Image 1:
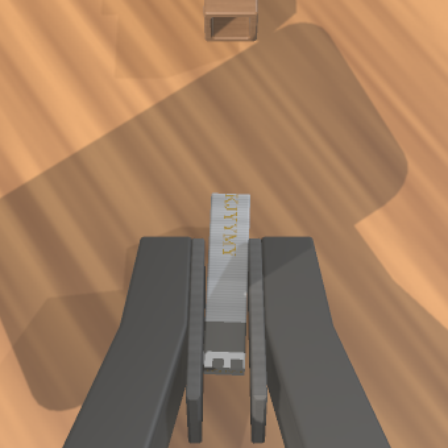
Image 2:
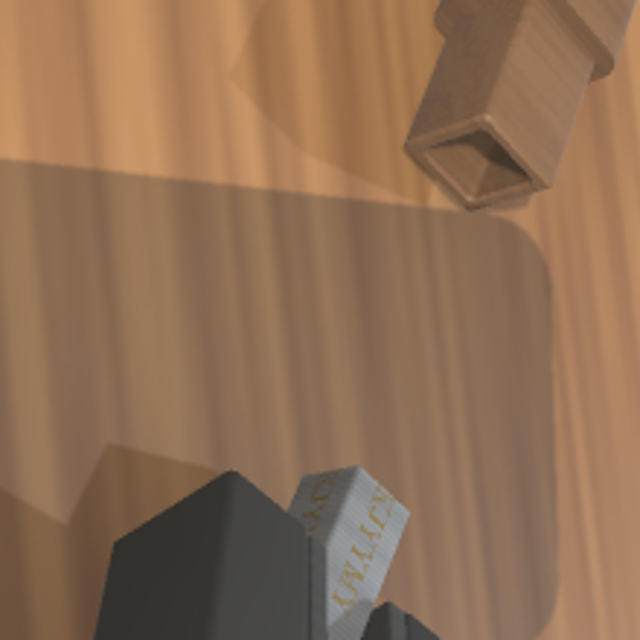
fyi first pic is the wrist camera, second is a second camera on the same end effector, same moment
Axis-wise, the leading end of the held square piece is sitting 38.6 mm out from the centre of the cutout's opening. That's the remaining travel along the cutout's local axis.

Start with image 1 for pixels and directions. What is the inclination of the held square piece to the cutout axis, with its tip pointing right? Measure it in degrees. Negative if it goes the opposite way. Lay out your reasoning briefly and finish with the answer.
Tip at (230, 200)
30 mm back along its center line: (224, 357)
If it were straight, that would be at (231, 357)
The difference has a component of 6.5 px left
At about 5.6 px/mm, that's 6.5 / 5.6 = 1.2 mm
Its back end leans asin(1.2 / 30) = 2° that way, so its tip points right
Final answer: +2
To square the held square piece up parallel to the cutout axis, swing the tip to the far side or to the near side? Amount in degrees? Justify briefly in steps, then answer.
Tip at (230, 200)
30 mm back along its center line: (224, 357)
If it were straight, that would be at (231, 357)
The difference has a component of 0.0 px to the far side
At about 1.06 px/mm, that's 0.0 / 1.06 = 0.0 mm
Its back end leans asin(0.0 / 30) = 0° that way
Final answer: 0°
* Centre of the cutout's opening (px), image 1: (231, 28)
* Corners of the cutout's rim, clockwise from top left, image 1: (211, 17), (250, 17), (249, 38), (212, 38)
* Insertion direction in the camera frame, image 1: [0.00, -0.93, 0.37]
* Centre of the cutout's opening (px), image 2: (477, 167)
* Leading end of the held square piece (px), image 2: (355, 495)
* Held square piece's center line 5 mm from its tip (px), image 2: (336, 541)
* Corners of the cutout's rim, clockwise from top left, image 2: (422, 151), (484, 130), (532, 182), (471, 201)
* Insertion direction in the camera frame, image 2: [0.32, -0.82, 0.47]
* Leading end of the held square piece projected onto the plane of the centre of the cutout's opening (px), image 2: (477, 166)
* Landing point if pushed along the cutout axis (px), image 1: (230, 28)
